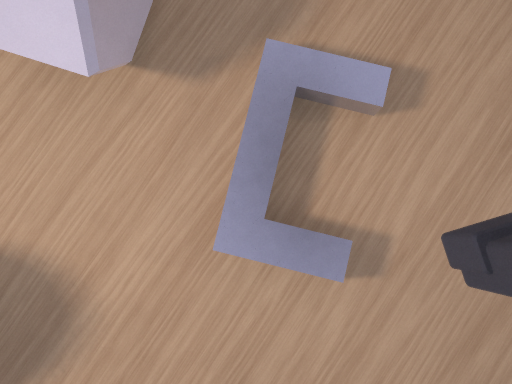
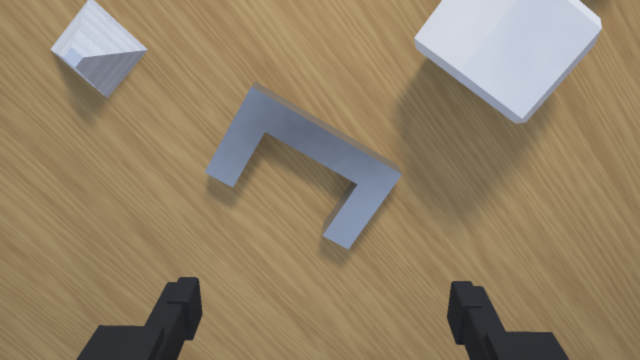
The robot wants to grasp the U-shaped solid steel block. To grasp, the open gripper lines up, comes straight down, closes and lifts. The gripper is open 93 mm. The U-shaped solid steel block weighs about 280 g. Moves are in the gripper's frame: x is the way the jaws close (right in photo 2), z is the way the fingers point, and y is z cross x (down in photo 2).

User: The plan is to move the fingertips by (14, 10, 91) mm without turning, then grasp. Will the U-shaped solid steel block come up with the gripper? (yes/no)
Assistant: yes

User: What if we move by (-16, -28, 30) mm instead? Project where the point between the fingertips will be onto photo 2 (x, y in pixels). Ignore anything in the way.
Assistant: (287, 197)

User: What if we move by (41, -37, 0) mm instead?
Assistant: (444, 210)

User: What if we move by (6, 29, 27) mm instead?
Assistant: (338, 315)

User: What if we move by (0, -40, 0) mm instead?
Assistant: (325, 202)

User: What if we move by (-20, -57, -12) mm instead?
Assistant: (262, 168)

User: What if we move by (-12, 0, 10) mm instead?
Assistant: (295, 283)

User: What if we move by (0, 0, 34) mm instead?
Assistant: (325, 252)
